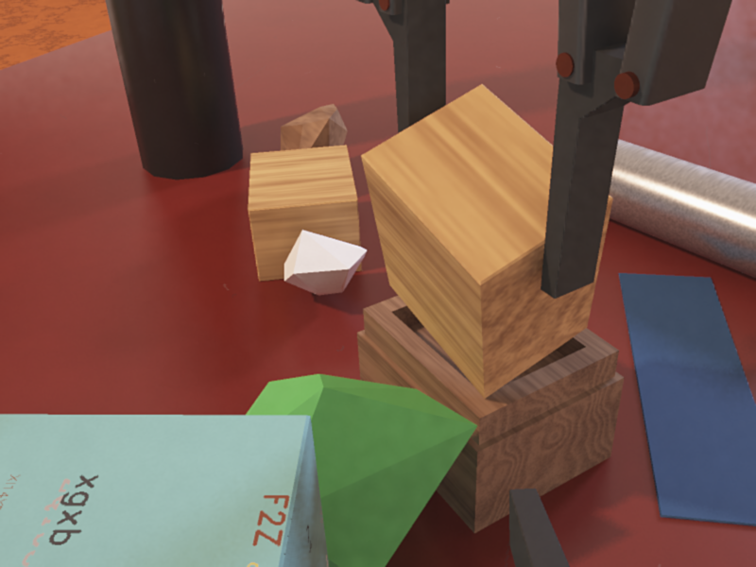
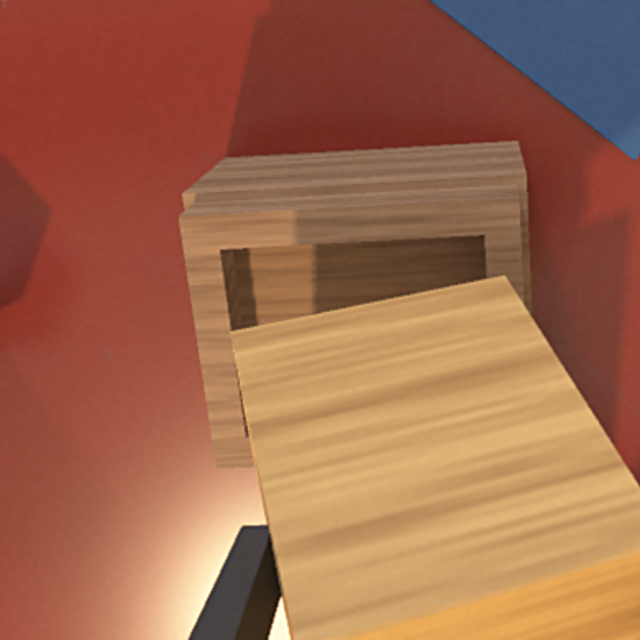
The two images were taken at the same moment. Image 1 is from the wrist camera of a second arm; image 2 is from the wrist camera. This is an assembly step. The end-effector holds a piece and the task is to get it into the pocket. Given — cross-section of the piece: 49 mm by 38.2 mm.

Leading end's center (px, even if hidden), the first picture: [484, 306]
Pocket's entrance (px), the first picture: [484, 328]
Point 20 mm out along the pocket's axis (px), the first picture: [486, 276]
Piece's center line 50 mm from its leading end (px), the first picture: [482, 207]
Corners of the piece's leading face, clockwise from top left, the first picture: [392, 286], [485, 226], [584, 328], [484, 397]
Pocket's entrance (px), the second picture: [361, 339]
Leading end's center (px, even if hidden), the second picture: [378, 383]
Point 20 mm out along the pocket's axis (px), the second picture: [349, 382]
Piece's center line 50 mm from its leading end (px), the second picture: [463, 604]
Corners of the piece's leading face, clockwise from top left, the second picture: [232, 331], [501, 276], [499, 426], [261, 485]
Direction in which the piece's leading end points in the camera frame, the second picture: [-0.32, -0.53, 0.79]
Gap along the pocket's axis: 12.8 mm
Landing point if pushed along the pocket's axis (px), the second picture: [384, 356]
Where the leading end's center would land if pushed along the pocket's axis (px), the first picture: [483, 339]
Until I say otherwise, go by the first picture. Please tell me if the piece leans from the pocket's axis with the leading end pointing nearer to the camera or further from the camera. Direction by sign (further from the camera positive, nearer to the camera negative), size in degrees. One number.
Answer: 24.8
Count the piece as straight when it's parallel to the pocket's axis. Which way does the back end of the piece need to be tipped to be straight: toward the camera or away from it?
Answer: The back end needs to be tipped away from the camera.
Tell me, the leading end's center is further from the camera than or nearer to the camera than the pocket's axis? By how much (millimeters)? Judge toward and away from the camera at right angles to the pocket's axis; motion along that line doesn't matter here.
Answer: Nearer, 5.7 mm
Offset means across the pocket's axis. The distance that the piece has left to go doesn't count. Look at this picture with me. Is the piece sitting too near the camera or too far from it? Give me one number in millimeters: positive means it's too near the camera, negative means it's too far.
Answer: +5.7 mm
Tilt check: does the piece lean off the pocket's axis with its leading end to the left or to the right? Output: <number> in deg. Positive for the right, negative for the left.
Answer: 1.9
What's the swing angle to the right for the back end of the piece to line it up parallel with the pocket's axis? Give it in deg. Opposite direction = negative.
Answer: 1.9
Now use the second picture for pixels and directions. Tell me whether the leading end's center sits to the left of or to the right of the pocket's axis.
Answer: Right
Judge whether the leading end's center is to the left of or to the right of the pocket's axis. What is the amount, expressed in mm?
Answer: Right, 5.2 mm
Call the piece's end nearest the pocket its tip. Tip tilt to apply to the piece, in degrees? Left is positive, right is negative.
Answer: -22.2°
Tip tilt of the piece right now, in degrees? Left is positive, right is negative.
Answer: +22.2°
